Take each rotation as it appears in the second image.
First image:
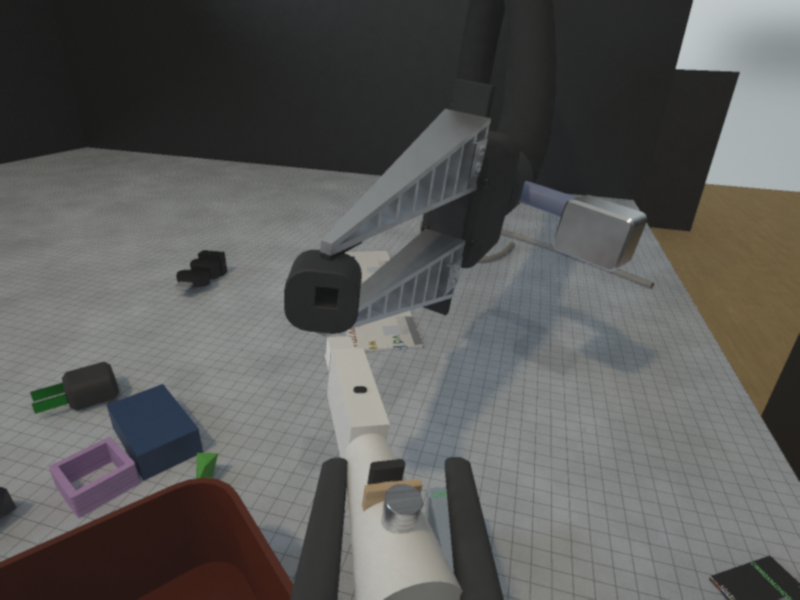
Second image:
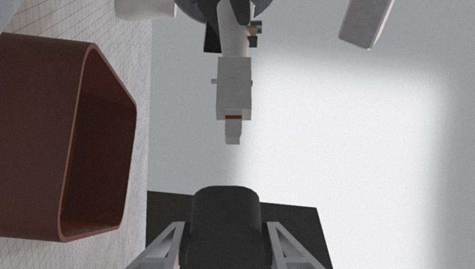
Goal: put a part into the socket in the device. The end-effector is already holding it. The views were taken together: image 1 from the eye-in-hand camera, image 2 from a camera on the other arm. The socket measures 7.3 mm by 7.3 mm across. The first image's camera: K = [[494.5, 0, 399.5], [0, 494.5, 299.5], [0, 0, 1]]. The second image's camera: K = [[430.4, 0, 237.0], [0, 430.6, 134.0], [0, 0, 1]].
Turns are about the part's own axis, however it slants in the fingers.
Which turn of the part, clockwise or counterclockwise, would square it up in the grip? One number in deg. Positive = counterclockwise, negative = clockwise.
-8
